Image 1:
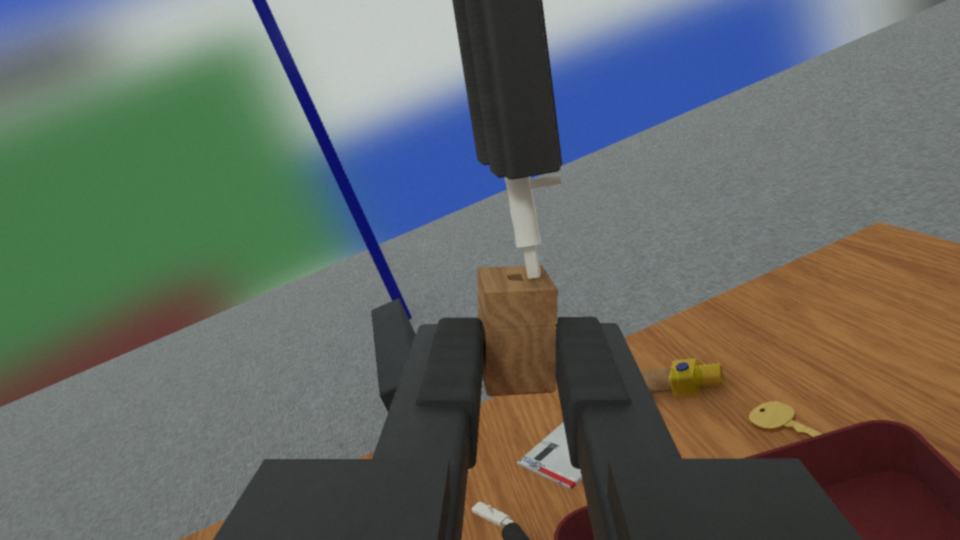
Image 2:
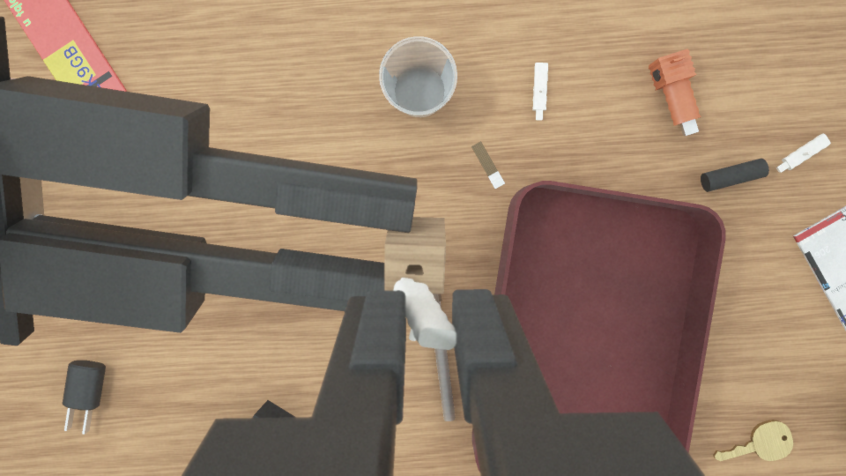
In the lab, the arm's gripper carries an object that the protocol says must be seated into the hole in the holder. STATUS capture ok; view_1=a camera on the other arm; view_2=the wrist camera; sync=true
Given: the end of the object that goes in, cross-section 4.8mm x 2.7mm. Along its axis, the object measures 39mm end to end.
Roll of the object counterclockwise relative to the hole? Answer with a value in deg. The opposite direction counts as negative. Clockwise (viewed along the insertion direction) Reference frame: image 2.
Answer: -12

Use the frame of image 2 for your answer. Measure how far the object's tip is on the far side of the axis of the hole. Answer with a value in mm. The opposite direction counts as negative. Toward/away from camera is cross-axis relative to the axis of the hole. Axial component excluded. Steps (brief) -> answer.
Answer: Image 2: tip at [406, 282], hole at [414, 270]
Image 1: tip at [534, 276], hole at [515, 277]
Let g be the gap along the axis, d the offset away from image 2's camera, and s the offset to the right in image 2
s ≈ -2.1 mm
In image 2 it looks 3.6 mm out along the axis: 0.43 g + 0.9 d + 0.01 s = 3.6
In image 1 it looks 0.0 mm out along the axis: 0.95 g + 0.03 d + 0.3 s = 0.0
Solving: g = 0.5 mm, d = 3.8 mm
So: 3.8

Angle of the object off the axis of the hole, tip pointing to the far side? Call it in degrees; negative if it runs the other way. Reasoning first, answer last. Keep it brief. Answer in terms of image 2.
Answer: Tip at [406, 282]
30 mm back along its center line: [429, 322]
If it were straight, that would be at [401, 338]
The difference has a component of 15.9 px to the near side
At about 3.67 px/mm, that's 15.9 / 3.67 = 4.3 mm
Its back end leans asin(4.3 / 30) = 8° that way, so its tip points to the far side
So: 8

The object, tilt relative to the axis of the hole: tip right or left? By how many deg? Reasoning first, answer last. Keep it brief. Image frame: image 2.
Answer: Tip at [406, 282]
30 mm back along its center line: [429, 322]
If it were straight, that would be at [401, 338]
The difference has a component of 26.3 px right
At about 4.23 px/mm, that's 26.3 / 4.23 = 6.2 mm
Its back end leans asin(6.2 / 30) = 12° that way, so its tip points left
So: 12° left
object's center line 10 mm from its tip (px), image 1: [526, 230]
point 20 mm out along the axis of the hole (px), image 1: [515, 184]
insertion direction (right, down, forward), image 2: [0.00, -0.38, 0.93]
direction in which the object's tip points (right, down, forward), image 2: [-0.21, -0.25, 0.95]
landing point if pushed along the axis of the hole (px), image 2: [406, 281]
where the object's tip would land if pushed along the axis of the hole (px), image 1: [534, 279]

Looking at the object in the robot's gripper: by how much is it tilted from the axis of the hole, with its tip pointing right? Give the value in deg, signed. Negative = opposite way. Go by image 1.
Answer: 10

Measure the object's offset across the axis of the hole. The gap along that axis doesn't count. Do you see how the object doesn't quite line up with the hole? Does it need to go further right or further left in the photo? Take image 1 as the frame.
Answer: It needs to go further left.

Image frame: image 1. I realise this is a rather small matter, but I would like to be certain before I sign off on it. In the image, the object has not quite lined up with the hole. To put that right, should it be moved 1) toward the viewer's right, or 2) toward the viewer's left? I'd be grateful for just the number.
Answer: 2
